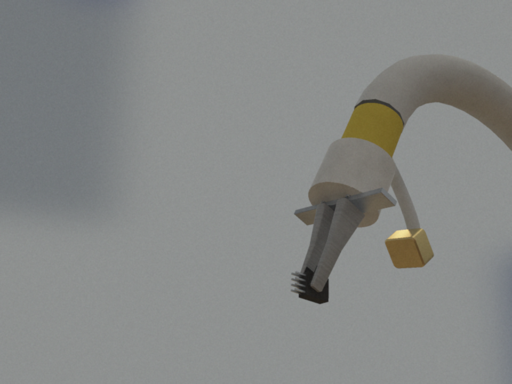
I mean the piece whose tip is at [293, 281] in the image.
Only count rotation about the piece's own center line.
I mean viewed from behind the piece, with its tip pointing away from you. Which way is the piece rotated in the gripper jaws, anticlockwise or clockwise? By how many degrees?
9 degrees clockwise
